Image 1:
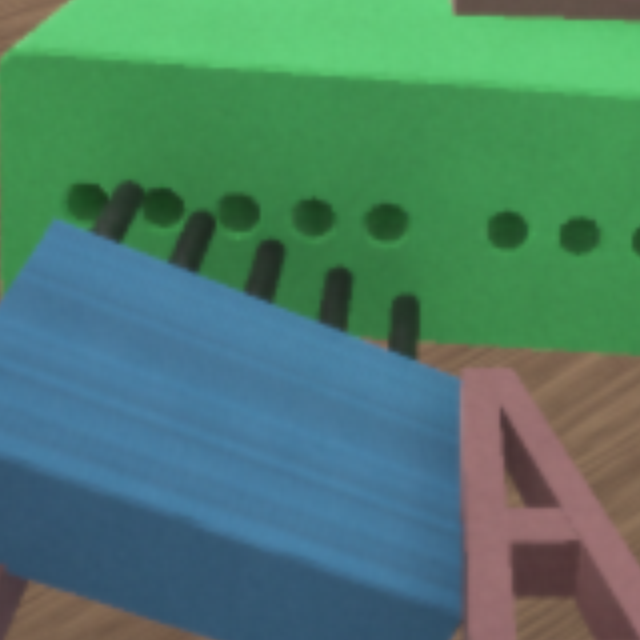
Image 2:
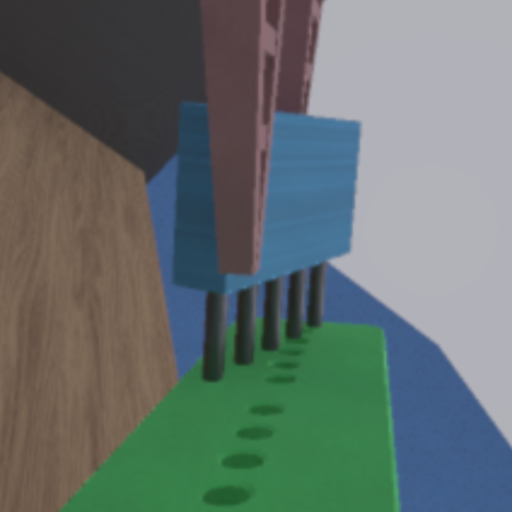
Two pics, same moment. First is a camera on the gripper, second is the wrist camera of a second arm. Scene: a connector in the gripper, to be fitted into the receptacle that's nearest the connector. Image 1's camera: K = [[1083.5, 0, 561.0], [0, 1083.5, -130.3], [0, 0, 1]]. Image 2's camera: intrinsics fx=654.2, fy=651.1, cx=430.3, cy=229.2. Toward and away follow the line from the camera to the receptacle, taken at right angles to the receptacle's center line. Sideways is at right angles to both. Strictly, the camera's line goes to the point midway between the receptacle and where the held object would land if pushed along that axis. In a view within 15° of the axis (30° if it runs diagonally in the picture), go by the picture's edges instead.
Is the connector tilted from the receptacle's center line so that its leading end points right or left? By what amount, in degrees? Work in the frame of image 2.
0°
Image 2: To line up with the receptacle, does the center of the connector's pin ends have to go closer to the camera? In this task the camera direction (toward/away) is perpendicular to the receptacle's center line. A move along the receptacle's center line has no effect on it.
No
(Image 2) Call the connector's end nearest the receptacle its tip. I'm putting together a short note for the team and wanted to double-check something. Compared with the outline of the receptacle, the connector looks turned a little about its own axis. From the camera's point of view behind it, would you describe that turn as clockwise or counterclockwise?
Clockwise
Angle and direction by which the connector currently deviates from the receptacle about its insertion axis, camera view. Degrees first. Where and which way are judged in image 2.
23° clockwise
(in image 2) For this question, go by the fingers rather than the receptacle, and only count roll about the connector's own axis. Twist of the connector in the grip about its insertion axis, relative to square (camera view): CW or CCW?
CW
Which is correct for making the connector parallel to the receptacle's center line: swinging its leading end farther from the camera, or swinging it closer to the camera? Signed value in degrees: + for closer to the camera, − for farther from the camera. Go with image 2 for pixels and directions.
4
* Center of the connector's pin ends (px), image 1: (271, 251)
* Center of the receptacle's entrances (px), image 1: (237, 215)
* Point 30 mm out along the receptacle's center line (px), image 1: (140, 411)
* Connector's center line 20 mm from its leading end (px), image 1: (236, 377)
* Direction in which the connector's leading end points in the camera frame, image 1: [-0.10, -0.22, 0.97]
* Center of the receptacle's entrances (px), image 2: (290, 350)
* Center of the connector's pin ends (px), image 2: (270, 348)
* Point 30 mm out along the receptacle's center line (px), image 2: (303, 186)
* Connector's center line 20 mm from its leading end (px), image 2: (277, 236)
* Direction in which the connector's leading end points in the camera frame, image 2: [-0.10, 0.98, 0.15]
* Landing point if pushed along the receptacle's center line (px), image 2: (269, 355)
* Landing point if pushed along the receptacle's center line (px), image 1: (274, 244)
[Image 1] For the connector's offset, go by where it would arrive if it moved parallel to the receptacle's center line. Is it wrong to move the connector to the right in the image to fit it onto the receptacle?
Yes
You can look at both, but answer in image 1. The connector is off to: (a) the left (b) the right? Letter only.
b
